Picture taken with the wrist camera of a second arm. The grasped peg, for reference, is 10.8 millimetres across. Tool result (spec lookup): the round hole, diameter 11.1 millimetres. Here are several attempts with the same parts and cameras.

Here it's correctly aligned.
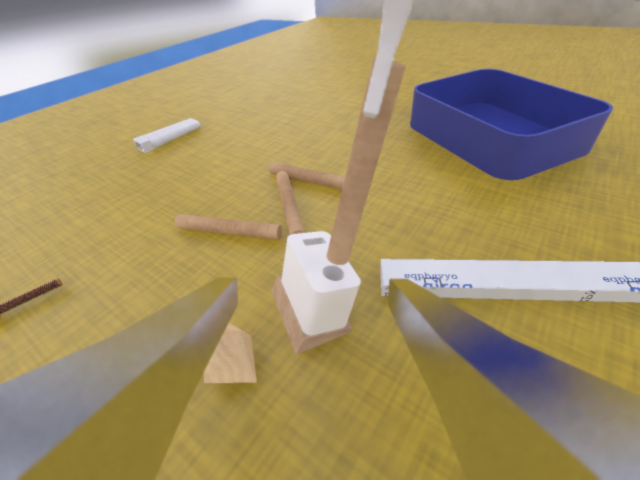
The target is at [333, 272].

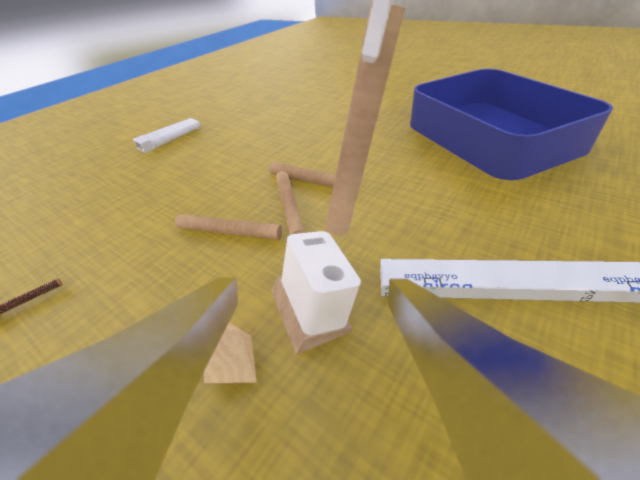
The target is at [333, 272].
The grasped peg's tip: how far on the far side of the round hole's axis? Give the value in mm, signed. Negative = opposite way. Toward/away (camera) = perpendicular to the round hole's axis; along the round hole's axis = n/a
2
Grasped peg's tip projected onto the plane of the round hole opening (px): [326, 269]
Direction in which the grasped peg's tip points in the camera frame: [-0.16, 0.82, 0.55]

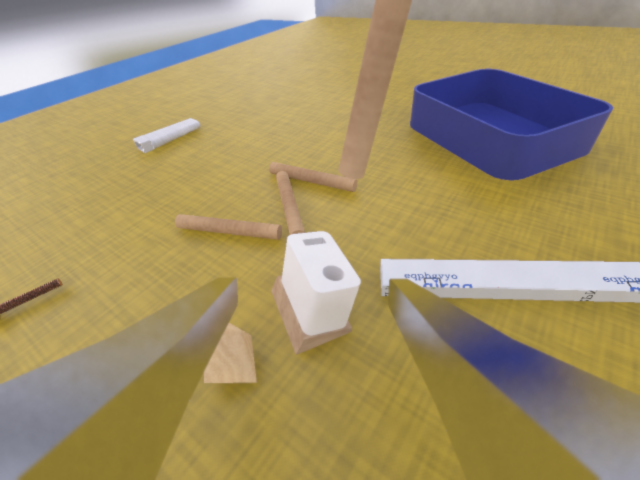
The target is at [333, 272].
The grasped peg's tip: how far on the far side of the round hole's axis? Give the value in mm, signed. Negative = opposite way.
4
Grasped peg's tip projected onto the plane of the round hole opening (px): [328, 265]
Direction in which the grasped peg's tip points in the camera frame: [-0.16, 0.78, 0.60]

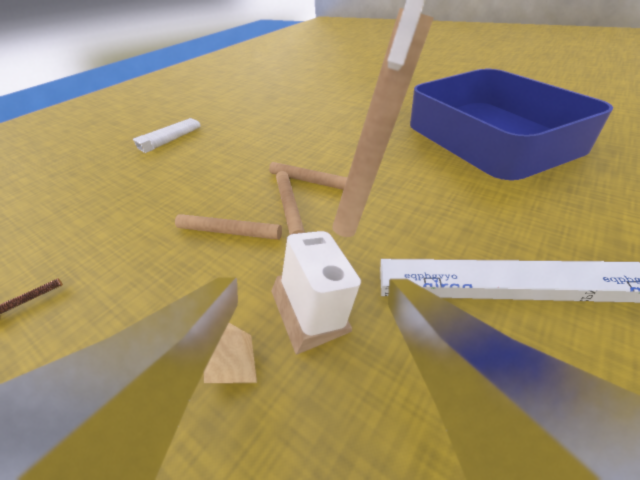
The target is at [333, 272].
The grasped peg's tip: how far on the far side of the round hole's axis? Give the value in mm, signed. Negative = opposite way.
3
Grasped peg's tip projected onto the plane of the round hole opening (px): [333, 269]
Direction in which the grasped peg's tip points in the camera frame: [-0.23, 0.78, 0.59]

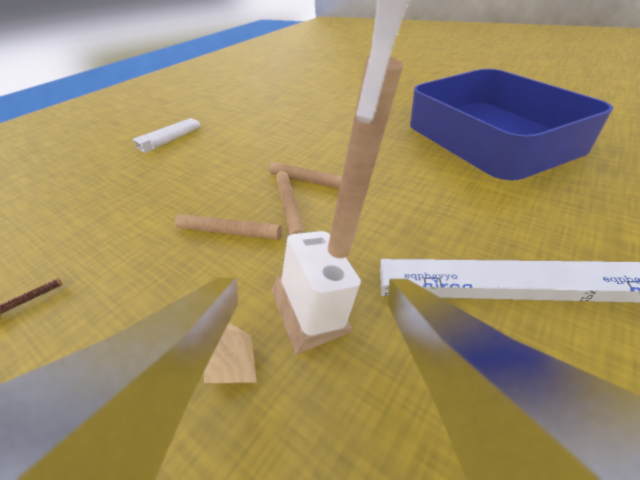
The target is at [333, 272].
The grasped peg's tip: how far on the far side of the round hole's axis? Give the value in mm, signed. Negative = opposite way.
2
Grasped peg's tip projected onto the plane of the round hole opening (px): [333, 269]
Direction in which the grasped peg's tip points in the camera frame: [-0.12, 0.67, 0.74]

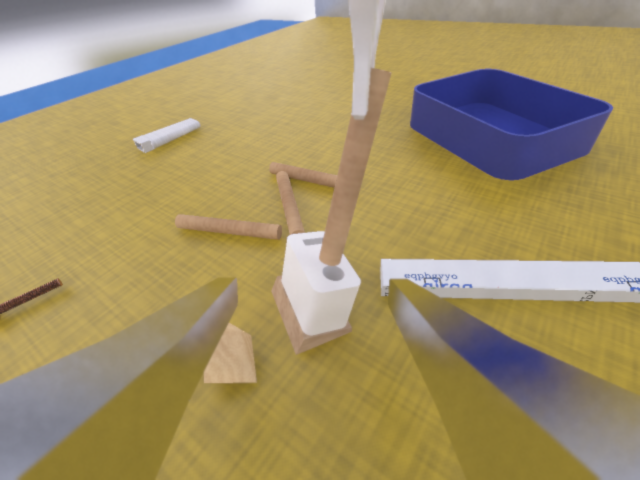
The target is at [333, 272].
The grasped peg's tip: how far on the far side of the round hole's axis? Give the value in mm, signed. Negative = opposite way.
2
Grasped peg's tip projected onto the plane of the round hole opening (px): [327, 269]
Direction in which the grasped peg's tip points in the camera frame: [-0.19, 0.84, 0.50]

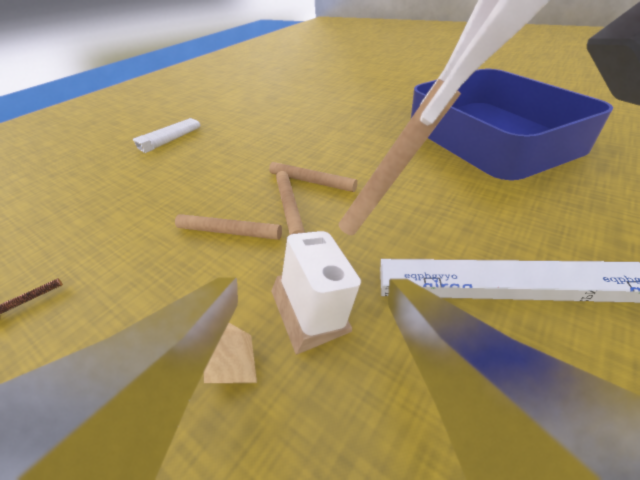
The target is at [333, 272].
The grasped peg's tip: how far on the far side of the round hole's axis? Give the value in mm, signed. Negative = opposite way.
31
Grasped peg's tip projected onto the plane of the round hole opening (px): [344, 238]
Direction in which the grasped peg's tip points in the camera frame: [-0.46, 0.68, 0.58]

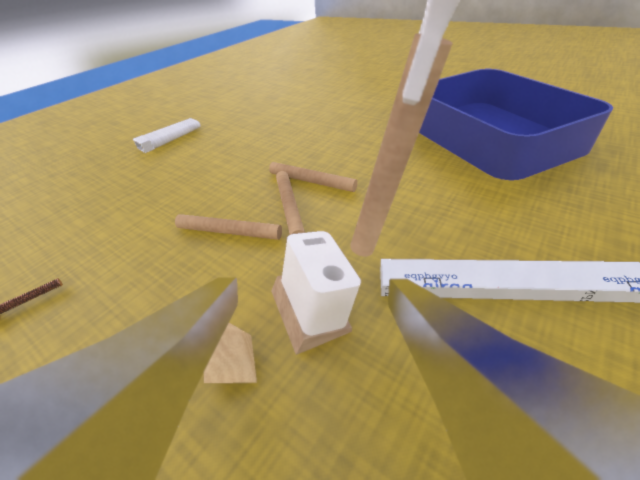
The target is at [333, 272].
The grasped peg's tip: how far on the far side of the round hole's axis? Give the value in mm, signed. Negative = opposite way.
0
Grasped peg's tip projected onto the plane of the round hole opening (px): [352, 278]
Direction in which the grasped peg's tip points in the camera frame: [-0.15, 0.72, 0.68]
